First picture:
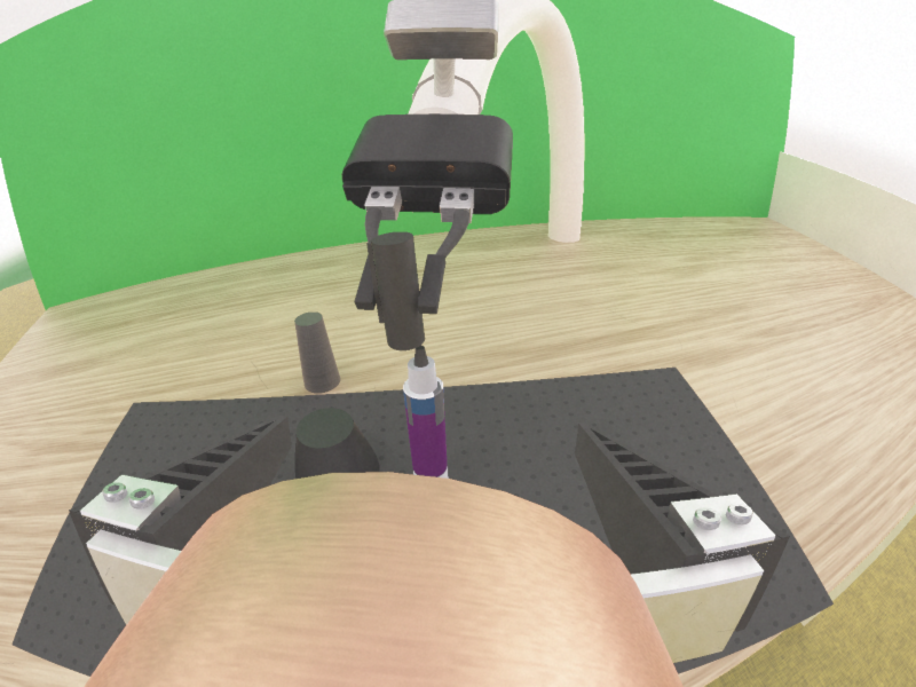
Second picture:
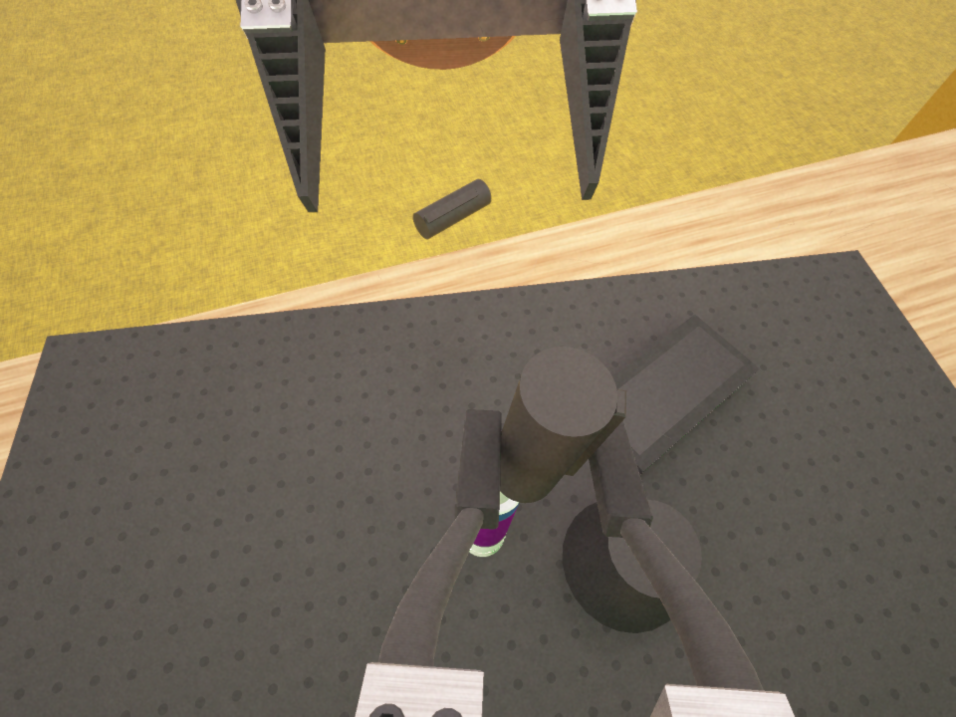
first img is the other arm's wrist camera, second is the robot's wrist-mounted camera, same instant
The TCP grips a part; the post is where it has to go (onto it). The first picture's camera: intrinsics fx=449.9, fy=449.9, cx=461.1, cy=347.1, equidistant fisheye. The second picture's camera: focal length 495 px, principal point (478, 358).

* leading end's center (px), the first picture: (406, 340)
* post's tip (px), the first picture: (420, 347)
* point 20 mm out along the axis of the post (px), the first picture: (417, 312)
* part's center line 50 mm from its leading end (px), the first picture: (393, 248)
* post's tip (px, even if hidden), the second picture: (497, 459)
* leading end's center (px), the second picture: (523, 469)
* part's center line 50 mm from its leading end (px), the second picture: (562, 400)
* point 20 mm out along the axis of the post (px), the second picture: (502, 435)
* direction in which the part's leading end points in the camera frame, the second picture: [-0.08, 0.48, 0.87]
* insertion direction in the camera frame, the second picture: [-0.03, 0.50, 0.87]
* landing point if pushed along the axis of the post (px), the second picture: (523, 471)
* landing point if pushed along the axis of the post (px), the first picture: (406, 343)

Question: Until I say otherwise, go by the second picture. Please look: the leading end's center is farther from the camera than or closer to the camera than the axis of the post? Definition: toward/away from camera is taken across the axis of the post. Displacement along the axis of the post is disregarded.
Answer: closer

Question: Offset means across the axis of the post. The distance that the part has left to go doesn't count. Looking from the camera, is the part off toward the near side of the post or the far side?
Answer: Near side
